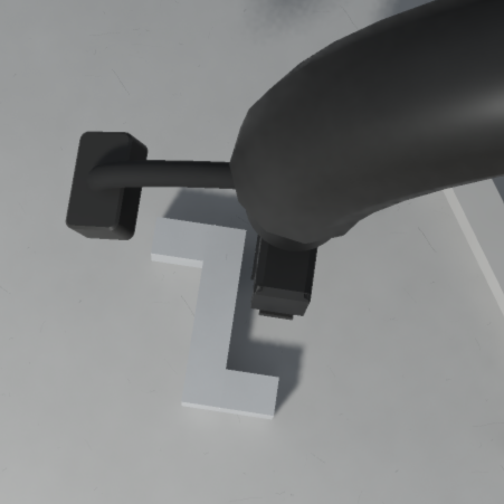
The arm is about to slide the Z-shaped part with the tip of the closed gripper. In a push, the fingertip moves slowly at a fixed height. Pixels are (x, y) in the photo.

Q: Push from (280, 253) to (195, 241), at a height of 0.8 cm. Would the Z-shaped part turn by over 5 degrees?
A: Yes.
